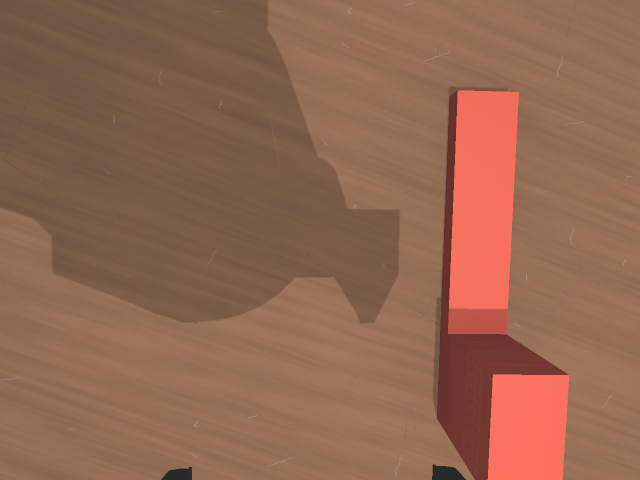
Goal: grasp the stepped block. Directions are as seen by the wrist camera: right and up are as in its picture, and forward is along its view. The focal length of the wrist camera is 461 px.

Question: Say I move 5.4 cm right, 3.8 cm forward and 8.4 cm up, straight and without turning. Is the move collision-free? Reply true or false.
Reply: true

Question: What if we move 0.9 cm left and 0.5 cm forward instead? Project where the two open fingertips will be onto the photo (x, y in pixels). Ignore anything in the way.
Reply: (163, 467) and (395, 465)

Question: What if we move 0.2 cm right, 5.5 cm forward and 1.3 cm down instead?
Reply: (236, 438) and (403, 437)

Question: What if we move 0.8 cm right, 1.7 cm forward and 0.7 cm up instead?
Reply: (235, 422) and (445, 421)

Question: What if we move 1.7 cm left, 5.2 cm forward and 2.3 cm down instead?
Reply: (186, 465) and (356, 464)

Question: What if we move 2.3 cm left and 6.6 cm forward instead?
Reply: (179, 394) and (337, 393)

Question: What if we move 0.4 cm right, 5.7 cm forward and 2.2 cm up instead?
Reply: (243, 345) and (408, 345)

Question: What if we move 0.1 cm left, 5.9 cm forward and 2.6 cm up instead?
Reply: (230, 334) and (393, 335)
